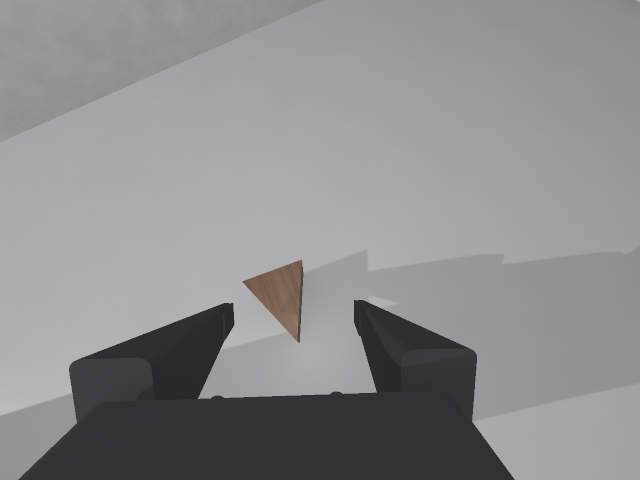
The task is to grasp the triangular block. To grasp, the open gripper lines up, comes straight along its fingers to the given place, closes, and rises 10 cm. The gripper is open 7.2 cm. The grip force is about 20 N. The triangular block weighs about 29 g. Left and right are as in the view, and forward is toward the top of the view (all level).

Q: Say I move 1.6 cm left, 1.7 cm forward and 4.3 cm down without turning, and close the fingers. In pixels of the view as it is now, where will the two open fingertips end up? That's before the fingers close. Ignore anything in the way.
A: [230, 298] and [324, 296]

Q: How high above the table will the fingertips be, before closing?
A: 2.1 cm

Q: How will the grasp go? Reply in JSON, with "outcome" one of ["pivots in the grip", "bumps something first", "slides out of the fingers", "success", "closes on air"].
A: {"outcome": "success"}

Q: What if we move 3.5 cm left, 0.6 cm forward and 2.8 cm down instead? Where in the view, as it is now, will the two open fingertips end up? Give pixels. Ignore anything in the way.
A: [195, 309] and [298, 307]

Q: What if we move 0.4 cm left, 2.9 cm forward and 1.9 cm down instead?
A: [240, 274] and [342, 272]
